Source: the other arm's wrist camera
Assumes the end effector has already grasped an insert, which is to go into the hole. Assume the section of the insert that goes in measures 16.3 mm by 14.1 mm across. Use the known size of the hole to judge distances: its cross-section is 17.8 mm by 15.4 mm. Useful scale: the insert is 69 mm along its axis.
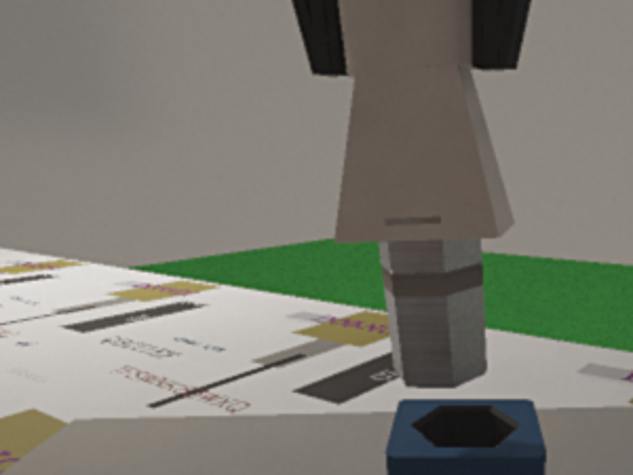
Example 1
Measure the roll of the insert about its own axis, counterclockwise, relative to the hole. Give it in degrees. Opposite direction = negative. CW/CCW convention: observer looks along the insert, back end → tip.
-12
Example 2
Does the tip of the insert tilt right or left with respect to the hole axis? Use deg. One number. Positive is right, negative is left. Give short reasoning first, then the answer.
Tip at (440, 373)
50 mm back along its center line: (409, 15)
If it were straight, that would be at (432, 14)
The difference has a component of 23.2 px left
At about 7.63 px/mm, that's 23.2 / 7.63 = 3.0 mm
Its back end leans asin(3.0 / 50) = 3° that way, so its tip points right
Answer: 3
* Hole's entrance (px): (466, 424)
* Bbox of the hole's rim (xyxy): [418, 407, 514, 445]
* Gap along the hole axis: 9.4 mm
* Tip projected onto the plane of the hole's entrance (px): (441, 423)
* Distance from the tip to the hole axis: 4.4 mm
